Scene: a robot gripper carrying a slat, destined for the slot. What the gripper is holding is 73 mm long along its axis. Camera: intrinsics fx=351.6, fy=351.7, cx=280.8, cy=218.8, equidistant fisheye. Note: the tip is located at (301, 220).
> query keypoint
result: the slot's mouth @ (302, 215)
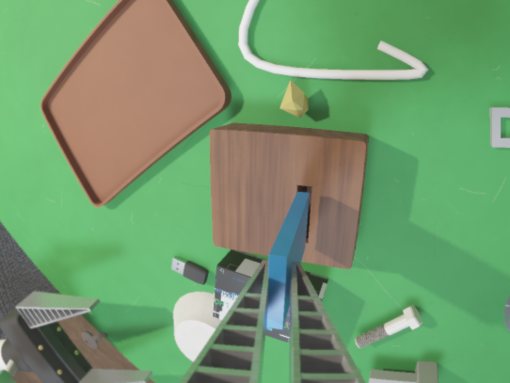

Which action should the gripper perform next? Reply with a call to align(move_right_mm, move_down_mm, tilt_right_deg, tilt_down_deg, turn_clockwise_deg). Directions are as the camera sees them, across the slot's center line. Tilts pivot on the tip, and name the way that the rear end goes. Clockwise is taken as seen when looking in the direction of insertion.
align(-1.3, 0.5, -6, 0, 0)
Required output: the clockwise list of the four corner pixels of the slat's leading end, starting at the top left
(297, 191), (309, 192), (305, 248), (293, 246)
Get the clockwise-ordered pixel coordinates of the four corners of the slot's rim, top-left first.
(297, 185), (312, 187), (307, 243), (294, 240)
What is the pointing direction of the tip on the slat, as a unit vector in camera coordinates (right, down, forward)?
[0.18, -0.38, 0.91]
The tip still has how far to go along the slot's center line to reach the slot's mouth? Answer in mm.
10.0 mm
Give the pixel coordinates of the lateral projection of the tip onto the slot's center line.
(299, 221)
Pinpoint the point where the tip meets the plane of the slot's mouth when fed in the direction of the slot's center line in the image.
(305, 214)
